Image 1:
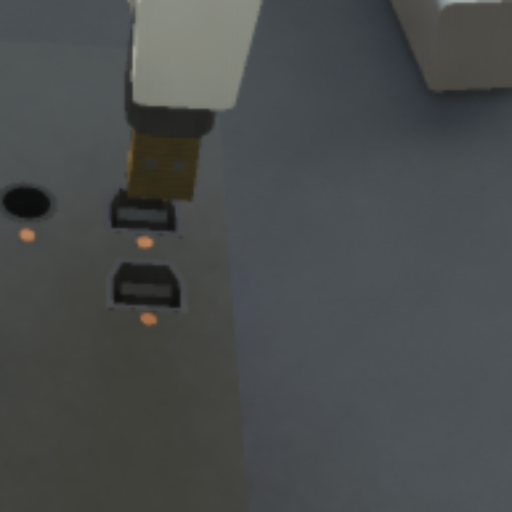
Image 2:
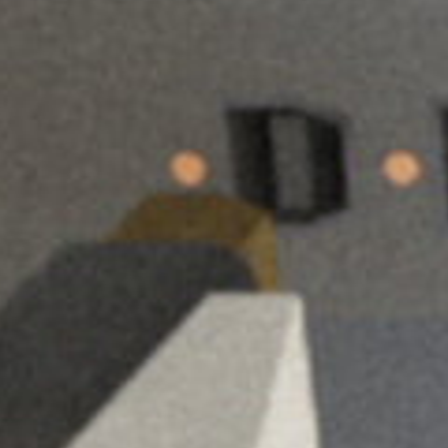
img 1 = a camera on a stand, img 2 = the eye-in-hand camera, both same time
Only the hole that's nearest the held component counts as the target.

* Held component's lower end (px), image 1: [158, 181]
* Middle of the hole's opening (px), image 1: [146, 285]
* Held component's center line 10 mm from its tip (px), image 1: [166, 118]
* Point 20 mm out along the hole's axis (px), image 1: [162, 163]
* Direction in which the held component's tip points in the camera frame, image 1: [-0.07, 0.83, 0.55]
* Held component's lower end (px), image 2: [216, 253]
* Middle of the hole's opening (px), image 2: [288, 166]
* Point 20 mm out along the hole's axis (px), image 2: [203, 272]
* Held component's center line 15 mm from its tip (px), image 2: [141, 346]
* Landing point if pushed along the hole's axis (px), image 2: [288, 164]
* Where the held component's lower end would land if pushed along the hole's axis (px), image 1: [145, 285]
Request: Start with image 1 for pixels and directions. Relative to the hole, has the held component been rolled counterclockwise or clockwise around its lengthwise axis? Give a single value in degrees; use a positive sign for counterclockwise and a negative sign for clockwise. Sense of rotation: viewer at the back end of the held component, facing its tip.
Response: 0
